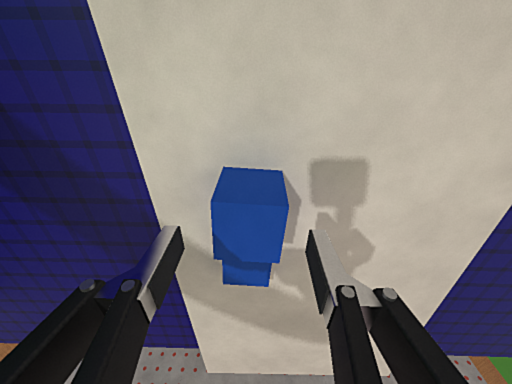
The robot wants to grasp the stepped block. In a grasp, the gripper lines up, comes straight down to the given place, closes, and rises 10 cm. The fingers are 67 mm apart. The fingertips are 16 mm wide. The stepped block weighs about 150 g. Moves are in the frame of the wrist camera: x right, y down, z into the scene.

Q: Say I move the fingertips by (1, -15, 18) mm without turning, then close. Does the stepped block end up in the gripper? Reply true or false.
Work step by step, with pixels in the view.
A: Open fingertips: (194, 207) and (302, 210)
Their height above the table: 44 mm
Way in: clear.
The fingers overlap it by 6 mm from their tips.
Width at the pads: 46 mm
Once gripped, the pads press on it head-on.
Weight: about 150 g
Center of mass: (249, 228), 39 mm horizontally from the middle of where it's gripped
The pads can hold that.
Answer: true
